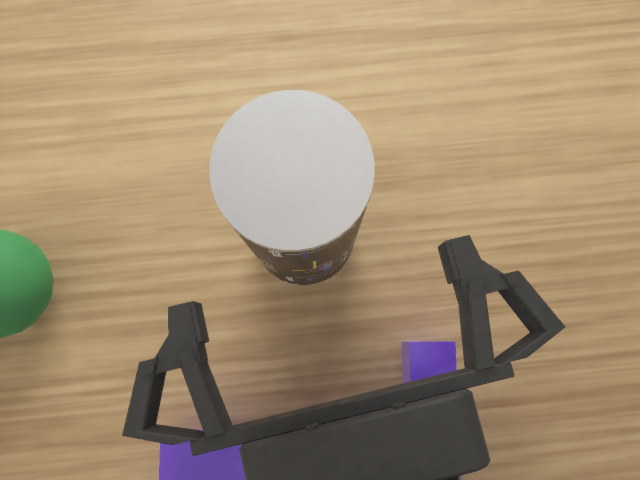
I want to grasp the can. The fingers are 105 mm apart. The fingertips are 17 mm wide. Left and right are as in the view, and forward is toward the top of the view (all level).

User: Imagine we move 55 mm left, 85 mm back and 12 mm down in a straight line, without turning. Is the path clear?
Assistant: Yes
